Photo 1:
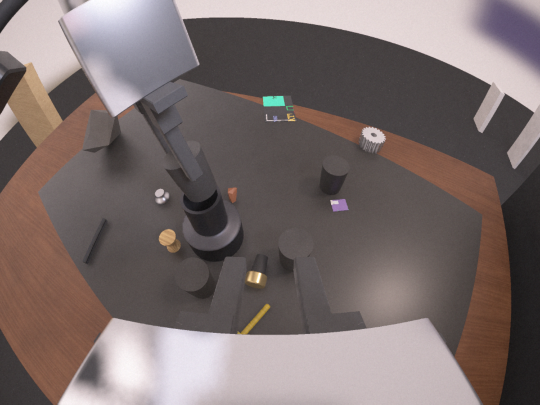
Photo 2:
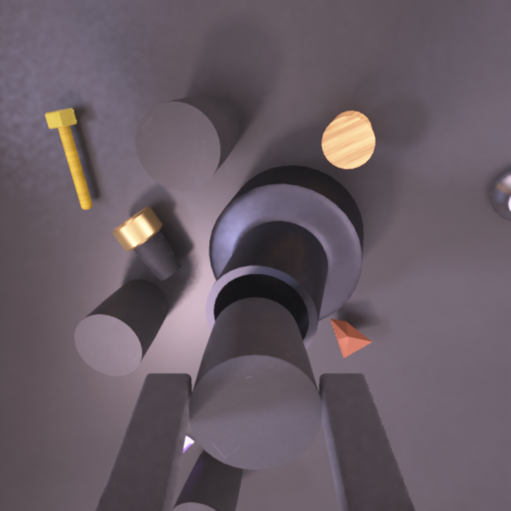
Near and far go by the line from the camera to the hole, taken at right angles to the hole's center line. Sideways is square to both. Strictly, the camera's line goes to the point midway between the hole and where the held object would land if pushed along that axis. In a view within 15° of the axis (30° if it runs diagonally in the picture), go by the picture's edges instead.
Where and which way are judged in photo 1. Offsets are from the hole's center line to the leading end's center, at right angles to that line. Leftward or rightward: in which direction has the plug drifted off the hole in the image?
Rightward
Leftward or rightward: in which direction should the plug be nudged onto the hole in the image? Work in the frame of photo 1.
Leftward
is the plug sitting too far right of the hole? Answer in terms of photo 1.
yes
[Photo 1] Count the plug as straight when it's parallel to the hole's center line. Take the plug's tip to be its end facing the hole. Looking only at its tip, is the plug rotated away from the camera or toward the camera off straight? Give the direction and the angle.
Toward the camera, 10°
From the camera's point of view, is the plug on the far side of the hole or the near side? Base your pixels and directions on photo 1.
The far side
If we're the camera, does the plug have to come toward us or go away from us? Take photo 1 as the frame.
toward us
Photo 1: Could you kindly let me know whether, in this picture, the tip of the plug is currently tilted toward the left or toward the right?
The tip is tilted toward the right.
